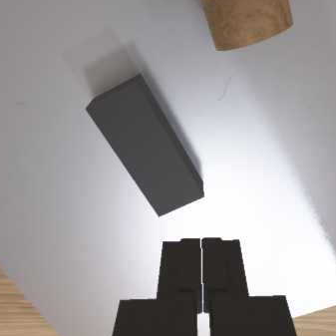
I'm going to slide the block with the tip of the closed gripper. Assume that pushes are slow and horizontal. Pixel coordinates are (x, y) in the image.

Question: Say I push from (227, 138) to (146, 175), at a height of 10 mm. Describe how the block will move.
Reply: It slides, and turns clockwise by about 50° (seen from above).
